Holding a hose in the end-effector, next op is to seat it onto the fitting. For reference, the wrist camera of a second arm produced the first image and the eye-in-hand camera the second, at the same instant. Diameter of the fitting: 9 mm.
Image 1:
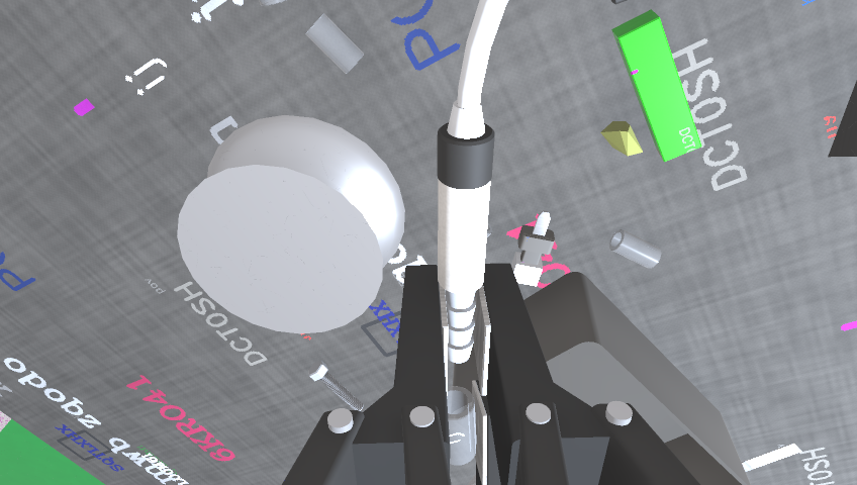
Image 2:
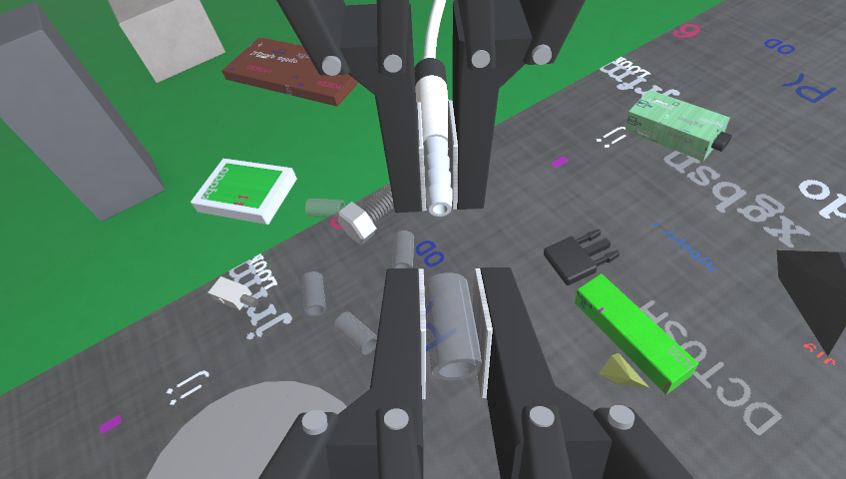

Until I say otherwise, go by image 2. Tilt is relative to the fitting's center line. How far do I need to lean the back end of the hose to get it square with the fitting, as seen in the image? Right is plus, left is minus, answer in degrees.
-4.1°
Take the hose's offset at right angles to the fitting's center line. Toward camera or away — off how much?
3 mm away from the camera.
